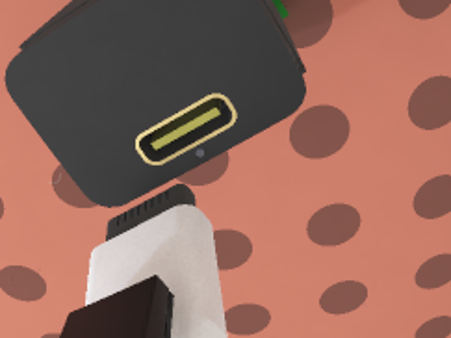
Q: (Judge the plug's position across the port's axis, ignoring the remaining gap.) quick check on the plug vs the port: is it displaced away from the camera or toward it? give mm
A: away from the camera, 18 mm

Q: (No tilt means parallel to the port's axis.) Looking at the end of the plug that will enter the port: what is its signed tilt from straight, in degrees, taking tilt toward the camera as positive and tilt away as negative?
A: 5°

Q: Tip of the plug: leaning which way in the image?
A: Left

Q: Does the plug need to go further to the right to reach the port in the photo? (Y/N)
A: Y

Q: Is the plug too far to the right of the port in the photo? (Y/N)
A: N
